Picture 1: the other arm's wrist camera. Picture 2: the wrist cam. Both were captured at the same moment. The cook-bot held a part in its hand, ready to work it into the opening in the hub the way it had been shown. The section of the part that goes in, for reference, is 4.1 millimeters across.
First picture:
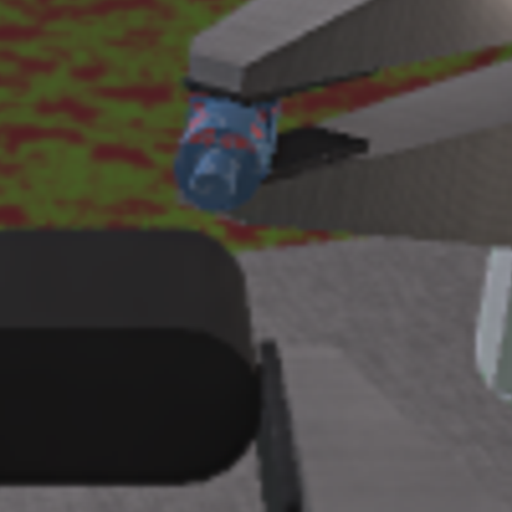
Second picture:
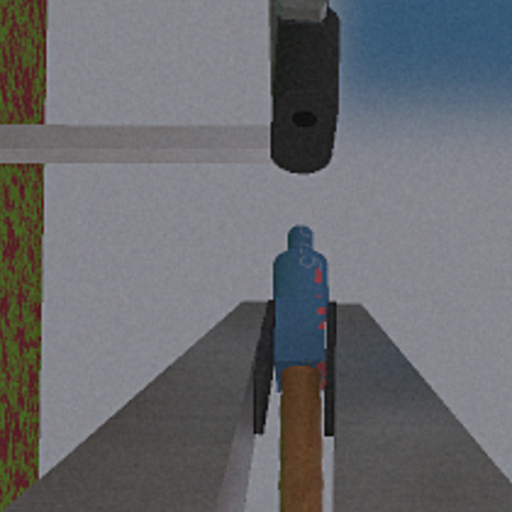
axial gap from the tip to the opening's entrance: 28.3 mm
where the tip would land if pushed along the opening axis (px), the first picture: (220, 297)
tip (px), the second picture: (300, 233)
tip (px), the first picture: (210, 192)
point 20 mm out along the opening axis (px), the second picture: (300, 209)
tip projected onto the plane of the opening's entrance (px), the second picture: (306, 99)
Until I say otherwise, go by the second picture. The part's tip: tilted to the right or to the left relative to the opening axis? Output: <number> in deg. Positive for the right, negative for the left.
-2
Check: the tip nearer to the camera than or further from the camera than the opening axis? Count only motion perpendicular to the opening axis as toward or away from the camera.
nearer
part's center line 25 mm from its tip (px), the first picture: (236, 116)
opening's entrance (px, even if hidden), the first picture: (154, 297)
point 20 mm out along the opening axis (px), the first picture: (154, 219)
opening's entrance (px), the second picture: (304, 119)
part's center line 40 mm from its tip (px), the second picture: (301, 455)
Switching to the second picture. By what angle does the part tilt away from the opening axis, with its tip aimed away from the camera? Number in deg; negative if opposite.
+8
